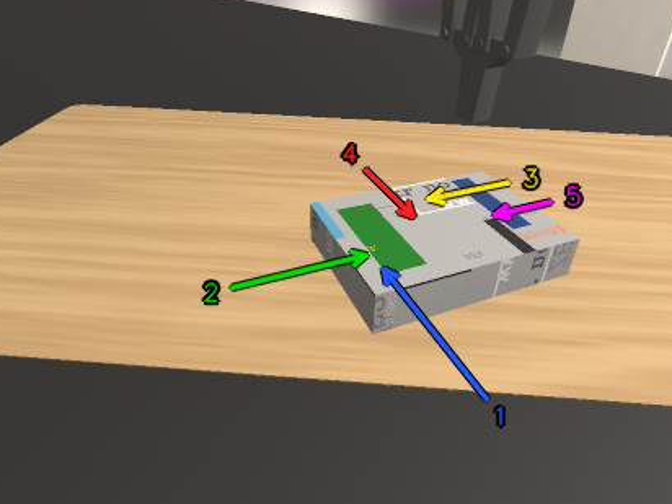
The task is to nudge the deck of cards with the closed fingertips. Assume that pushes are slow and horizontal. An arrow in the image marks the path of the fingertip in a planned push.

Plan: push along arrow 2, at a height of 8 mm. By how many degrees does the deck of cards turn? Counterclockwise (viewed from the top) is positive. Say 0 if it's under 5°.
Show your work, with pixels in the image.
The push goes from [232, 287] to [365, 255].
In the image, it goes mostly right.
The center of mass is at [436, 238].
The push's line passes through the center of mass.
Pushing right, through the center of mass, slides it with almost no turn.
Answer: 0
